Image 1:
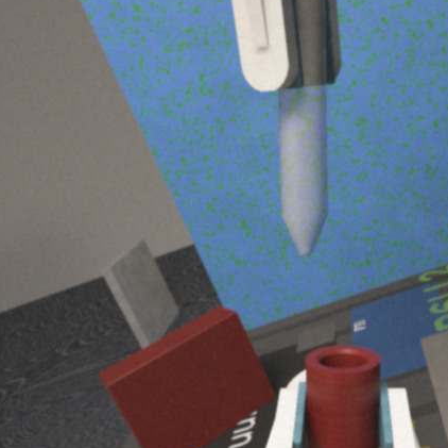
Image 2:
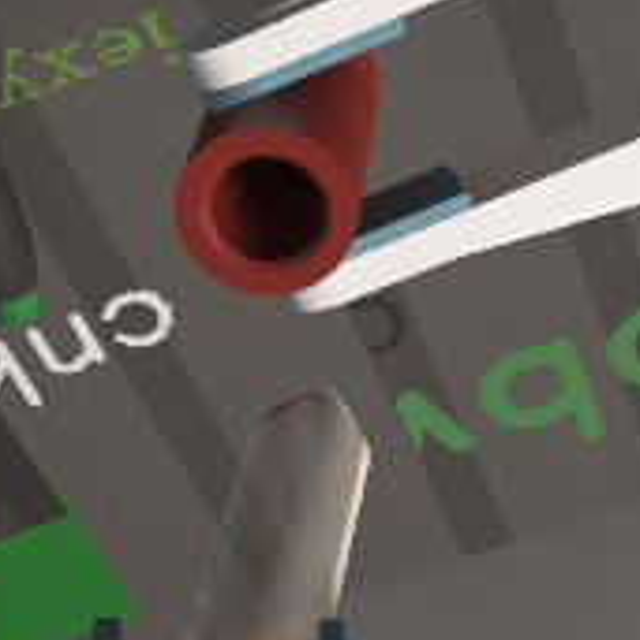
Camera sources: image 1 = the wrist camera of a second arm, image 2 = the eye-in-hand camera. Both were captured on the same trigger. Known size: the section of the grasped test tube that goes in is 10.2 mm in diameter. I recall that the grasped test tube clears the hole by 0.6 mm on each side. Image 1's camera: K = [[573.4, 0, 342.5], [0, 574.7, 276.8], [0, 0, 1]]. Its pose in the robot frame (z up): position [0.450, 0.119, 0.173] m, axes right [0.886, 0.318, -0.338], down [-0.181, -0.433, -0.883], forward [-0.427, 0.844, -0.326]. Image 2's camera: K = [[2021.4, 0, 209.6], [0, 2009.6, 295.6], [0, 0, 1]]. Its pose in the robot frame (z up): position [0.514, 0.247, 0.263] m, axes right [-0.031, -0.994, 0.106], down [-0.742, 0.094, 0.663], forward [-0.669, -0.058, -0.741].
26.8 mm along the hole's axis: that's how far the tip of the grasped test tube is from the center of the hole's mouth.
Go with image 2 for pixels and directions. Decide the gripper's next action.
Swing the grasped test tube's rear end 3 degrees right and 2 degrees toward the camera, pivoting on its tip. Move the grasped test tube 9.2 mm left and 4.0 mm toward the camera. Then push it straight in.
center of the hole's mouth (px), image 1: (343, 358)
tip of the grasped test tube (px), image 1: (305, 254)
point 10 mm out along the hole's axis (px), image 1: (343, 319)
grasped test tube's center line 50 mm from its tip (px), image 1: (300, 17)
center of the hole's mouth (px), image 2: (265, 213)
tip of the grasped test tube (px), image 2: (324, 397)
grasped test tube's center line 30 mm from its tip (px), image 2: (268, 599)
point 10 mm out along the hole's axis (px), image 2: (253, 255)
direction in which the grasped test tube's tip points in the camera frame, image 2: [0.19, -0.46, 0.87]
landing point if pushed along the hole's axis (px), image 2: (347, 268)
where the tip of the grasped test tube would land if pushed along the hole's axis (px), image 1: (307, 367)

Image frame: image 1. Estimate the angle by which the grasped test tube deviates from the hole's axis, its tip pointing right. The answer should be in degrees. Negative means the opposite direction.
0
